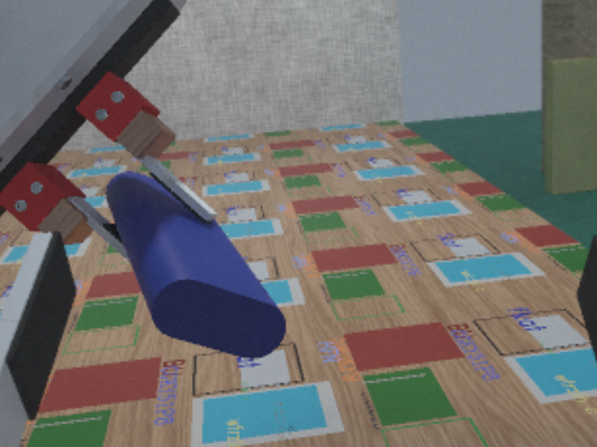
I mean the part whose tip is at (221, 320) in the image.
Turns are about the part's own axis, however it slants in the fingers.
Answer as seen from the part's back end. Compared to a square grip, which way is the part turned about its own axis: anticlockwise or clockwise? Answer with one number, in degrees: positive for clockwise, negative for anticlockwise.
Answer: 17

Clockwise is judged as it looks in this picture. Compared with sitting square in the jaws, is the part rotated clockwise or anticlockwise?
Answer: Anticlockwise

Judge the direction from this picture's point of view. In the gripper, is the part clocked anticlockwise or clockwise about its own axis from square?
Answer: Anticlockwise
